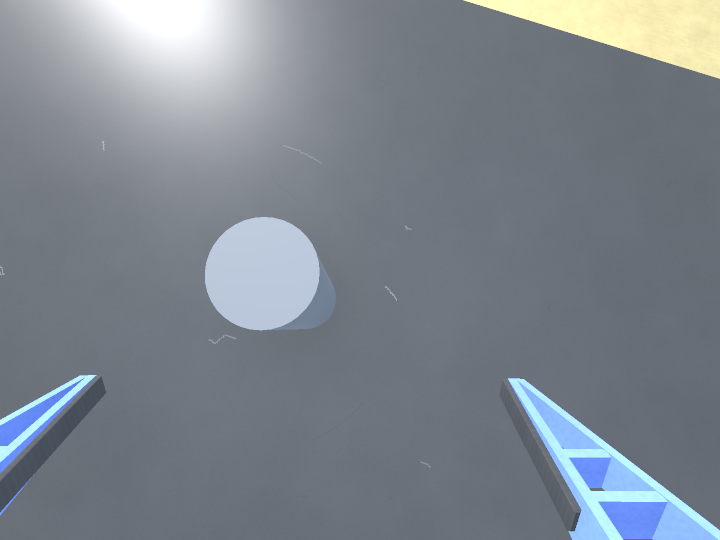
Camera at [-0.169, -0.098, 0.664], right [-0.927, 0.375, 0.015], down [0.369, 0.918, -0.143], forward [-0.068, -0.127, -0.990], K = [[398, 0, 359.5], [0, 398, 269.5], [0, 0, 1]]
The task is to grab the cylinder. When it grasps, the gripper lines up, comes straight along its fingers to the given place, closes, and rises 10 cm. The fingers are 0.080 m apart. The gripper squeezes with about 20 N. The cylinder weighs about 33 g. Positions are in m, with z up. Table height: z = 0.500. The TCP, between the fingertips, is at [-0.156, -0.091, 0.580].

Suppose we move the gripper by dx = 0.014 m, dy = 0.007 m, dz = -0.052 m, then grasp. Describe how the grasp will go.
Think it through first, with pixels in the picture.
Open fingertips: [169, 398] and [414, 400]
Their height above the table: 0.029 m
Way in: clear.
Between the pads: nothing. They close 0.024 m to the side of it.
Answer: The fingers miss it, and close on air.

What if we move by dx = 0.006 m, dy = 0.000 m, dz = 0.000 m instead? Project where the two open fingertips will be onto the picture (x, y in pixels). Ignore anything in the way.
[77, 394] and [475, 397]
